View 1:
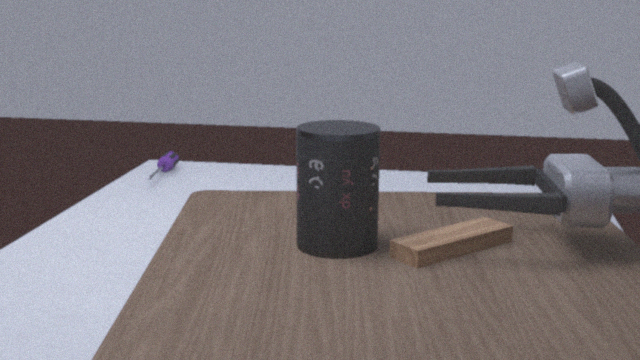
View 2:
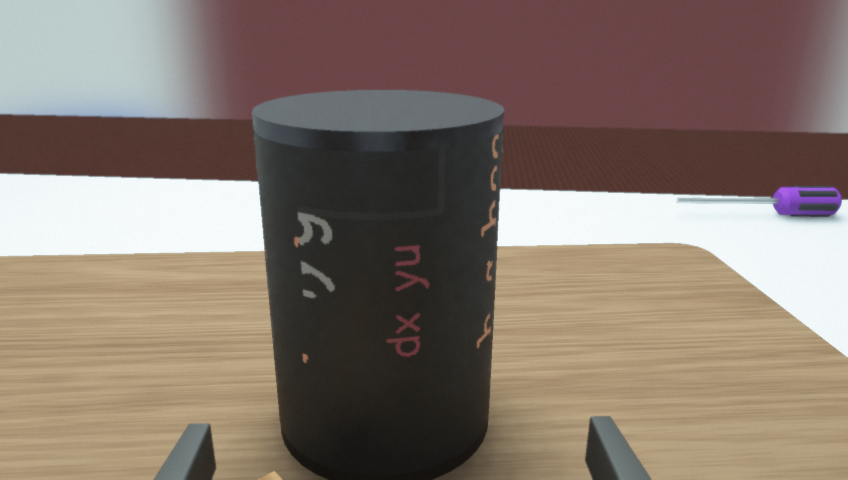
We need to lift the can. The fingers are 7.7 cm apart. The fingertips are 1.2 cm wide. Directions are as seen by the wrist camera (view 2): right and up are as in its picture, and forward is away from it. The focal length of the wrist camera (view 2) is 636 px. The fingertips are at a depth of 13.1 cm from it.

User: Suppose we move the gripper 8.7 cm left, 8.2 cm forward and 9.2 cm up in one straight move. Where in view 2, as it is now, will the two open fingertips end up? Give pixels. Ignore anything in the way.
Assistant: (34, 90) and (267, 91)

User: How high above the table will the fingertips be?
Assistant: 11.1 cm

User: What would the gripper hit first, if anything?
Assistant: The can
